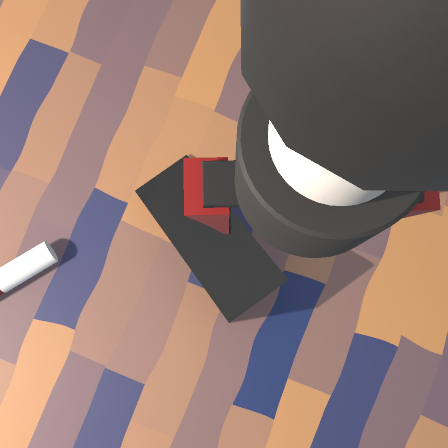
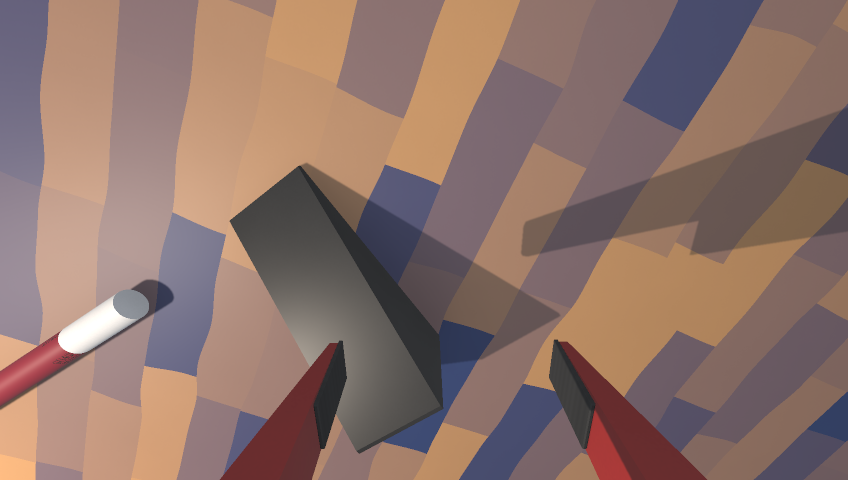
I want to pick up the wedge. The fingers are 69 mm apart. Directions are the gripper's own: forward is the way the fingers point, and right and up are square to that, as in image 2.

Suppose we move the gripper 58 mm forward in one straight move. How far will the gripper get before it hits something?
About 30 mm

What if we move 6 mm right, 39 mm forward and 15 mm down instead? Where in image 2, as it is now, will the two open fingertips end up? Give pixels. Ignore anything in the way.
(381, 330) and (532, 329)

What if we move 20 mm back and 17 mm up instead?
(322, 357) and (583, 356)

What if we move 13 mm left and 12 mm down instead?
(310, 386) and (508, 386)

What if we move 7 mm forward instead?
(349, 345) and (543, 344)
